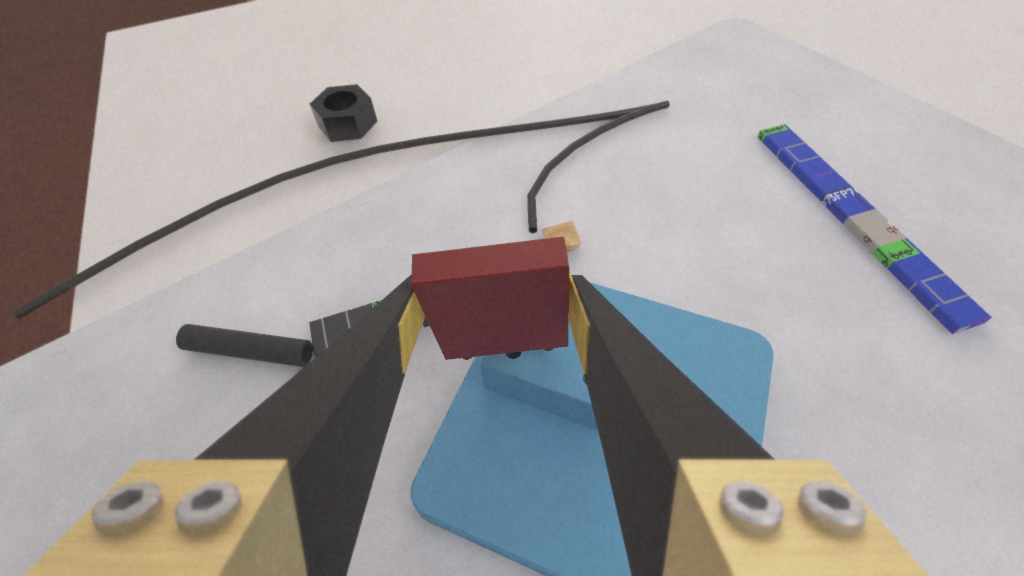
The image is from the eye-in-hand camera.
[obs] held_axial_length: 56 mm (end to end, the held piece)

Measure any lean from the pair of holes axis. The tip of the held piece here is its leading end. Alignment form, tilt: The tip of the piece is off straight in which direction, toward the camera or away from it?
The tip is off straight by 4° away from the camera.
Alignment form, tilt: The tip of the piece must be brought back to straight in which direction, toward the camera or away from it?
The tip must be brought back 4° toward the camera.
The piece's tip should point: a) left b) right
a
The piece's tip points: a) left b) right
b
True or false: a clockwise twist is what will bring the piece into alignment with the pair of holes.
True
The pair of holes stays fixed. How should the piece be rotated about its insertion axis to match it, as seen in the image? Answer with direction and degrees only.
clockwise 26 degrees
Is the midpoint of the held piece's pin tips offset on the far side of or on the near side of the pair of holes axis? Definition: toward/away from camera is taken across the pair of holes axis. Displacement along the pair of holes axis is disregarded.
Far side
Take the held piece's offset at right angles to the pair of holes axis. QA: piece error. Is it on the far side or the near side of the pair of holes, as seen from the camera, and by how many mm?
Far side, 5.1 mm
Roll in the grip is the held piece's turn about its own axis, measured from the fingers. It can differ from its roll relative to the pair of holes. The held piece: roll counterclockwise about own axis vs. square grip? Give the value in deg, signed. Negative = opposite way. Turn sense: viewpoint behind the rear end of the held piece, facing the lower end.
4
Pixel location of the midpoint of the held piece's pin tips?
[507, 349]
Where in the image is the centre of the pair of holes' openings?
[551, 364]
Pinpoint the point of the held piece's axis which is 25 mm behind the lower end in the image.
[500, 316]
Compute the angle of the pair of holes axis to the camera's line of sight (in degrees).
28
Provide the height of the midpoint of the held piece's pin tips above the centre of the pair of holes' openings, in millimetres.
1.8
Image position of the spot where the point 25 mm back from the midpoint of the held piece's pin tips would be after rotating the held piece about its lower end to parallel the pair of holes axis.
[504, 311]
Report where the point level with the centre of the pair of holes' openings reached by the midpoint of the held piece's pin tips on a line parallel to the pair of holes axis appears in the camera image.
[507, 352]
